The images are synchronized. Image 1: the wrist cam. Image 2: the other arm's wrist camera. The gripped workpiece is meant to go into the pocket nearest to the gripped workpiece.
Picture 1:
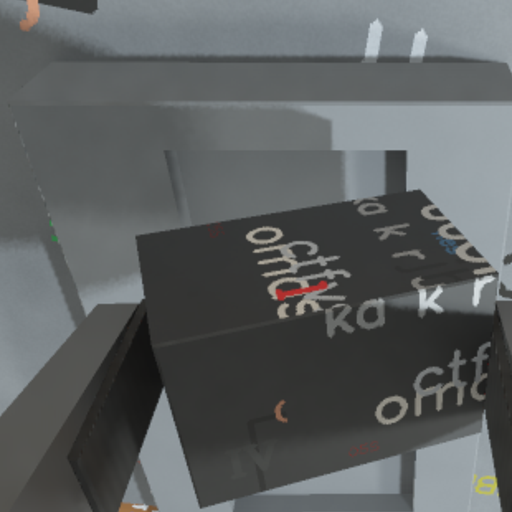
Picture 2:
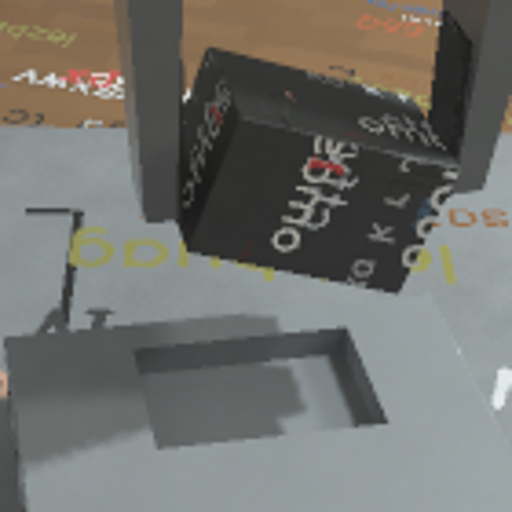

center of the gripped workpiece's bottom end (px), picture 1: (294, 291)
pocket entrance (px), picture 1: (293, 224)
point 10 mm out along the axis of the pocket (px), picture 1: (289, 246)
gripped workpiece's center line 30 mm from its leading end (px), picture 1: (339, 387)
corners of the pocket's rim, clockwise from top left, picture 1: (163, 150), (407, 150), (404, 288), (195, 288)
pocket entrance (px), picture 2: (256, 385)
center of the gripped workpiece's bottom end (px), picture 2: (276, 233)
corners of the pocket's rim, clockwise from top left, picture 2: (132, 349), (347, 327), (388, 423), (156, 449)
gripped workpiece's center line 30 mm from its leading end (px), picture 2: (328, 116)
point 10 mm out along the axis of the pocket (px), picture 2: (258, 352)
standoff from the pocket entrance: 37.9 mm
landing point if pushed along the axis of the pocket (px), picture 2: (269, 365)
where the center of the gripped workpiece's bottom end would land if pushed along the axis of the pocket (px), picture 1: (310, 198)

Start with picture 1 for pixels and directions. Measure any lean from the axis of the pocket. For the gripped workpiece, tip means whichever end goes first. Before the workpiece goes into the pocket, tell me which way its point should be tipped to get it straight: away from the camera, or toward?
Toward

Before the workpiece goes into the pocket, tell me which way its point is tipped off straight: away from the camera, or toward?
Away

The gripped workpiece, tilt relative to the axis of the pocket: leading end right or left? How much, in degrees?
left, 18°

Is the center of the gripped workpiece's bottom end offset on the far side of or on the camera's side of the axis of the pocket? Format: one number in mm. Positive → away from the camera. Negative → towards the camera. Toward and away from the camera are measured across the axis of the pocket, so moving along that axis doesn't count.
-7.7

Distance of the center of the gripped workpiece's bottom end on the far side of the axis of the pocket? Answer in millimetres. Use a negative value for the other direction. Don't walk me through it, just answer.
-7.7

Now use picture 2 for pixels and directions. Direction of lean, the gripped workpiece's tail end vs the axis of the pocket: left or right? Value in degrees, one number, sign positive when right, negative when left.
18

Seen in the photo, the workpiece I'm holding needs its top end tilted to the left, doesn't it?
Yes
